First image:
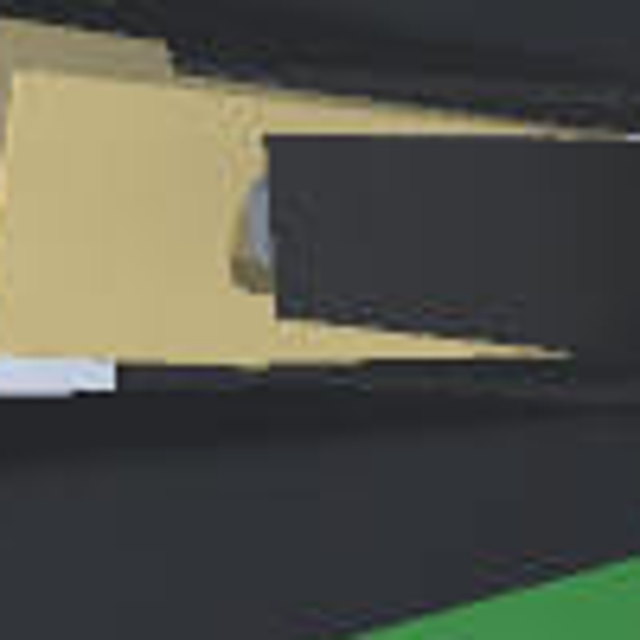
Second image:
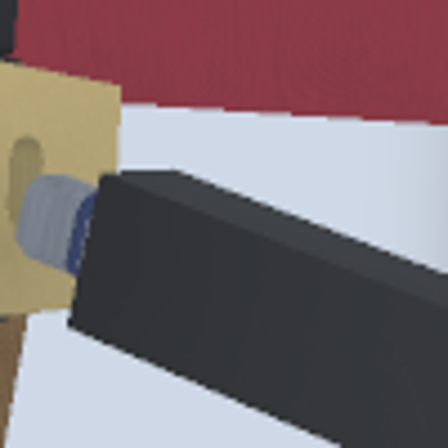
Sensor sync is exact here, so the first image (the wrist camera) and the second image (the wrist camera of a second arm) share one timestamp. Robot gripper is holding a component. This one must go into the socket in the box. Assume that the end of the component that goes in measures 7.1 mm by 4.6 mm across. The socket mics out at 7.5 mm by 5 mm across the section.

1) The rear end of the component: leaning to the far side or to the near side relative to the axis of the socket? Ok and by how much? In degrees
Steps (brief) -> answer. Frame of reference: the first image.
Tip at (281,220)
30 mm back along its center line: (505,235)
If it were straight, that would be at (368,359)
The difference has a component of 54.5 px to the near side
At about 15.66 px/mm, that's 54.5 / 15.66 = 3.5 mm
Its rear end leans asin(3.5 / 30) = 7° that way, so its tip points to the far side
Final answer: 7 deg to the near side
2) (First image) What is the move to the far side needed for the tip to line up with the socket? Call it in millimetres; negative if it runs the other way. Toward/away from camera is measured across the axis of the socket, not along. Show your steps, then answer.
The first image: tip at (281,220), socket at (275,246)
The second image: tip at (39,212), socket at (26,182)
Let g be the gap along the axis, d the offset away from the first image's camera, and s the offset to the right in the first image
s ≈ 1.1 mm
In the first image it looks -1.5 mm out along the axis: 0.32 g + 0.95 d - 0.01 s = -1.5
In the second image it looks 1.0 mm out along the axis: 0.87 g - 0.26 d - 0.42 s = 1.0
Solving: g = 1.1 mm, d = -1.9 mm
Final answer: 1.9
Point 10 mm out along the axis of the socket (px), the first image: (301,289)
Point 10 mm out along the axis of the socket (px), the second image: (147,189)
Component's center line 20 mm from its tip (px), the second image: (242,295)
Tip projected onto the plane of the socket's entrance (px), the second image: (25,211)
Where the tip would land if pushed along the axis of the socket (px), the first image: (278,215)
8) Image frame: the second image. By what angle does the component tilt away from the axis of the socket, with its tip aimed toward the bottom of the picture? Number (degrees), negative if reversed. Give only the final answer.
-16
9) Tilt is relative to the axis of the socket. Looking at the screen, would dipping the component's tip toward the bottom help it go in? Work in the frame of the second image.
Yes
